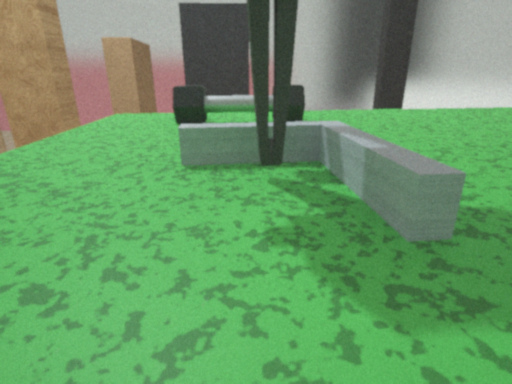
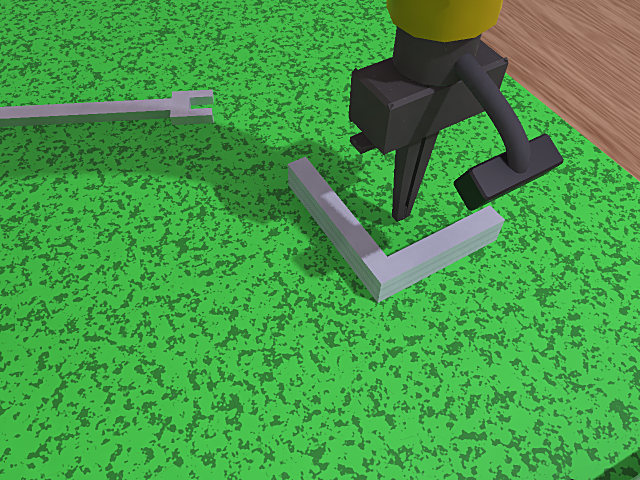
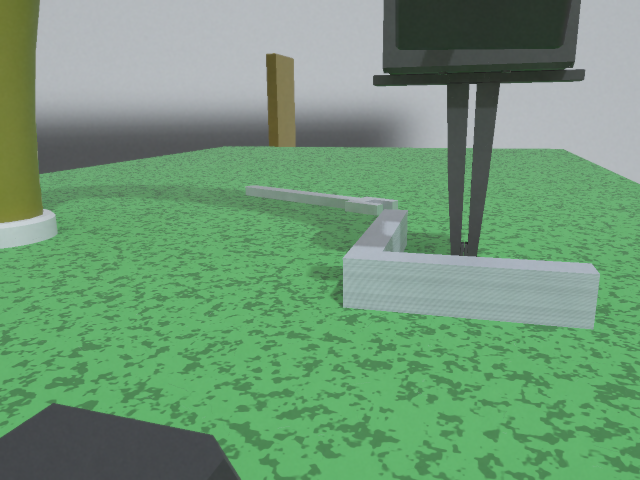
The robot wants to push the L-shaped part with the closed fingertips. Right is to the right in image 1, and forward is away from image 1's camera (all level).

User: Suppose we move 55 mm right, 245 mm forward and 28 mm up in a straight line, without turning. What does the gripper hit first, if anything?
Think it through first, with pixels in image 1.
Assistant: Path of the gripper's tip: (270, 164) to (302, 97)
Height above the table: 10 mm to 37 mm
After 39 mm, a finger hits the L-shaped part at (276, 125).
Answer: The L-shaped part
